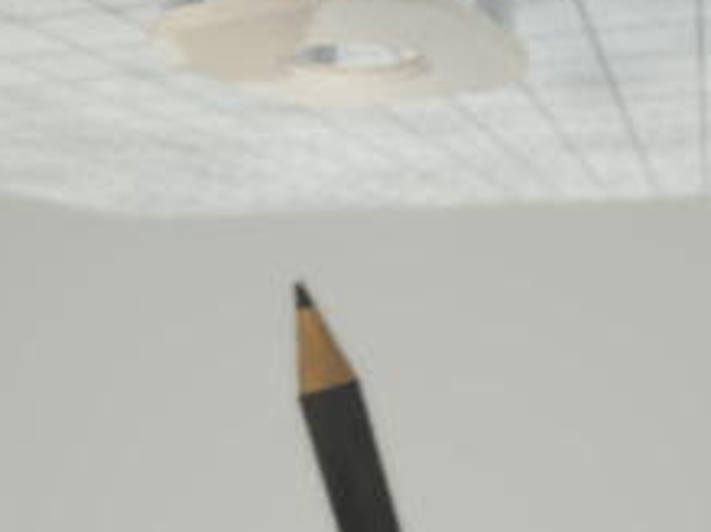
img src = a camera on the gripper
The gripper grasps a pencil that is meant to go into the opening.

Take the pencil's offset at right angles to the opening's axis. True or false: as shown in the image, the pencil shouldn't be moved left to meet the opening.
True
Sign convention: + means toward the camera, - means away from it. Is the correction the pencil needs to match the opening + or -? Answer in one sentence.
The correction is +.
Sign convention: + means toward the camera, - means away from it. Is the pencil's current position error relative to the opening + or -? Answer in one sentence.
The error is -.
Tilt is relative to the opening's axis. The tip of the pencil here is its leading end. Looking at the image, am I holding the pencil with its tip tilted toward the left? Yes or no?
Yes
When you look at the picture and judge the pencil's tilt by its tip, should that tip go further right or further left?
The tip should go further right.
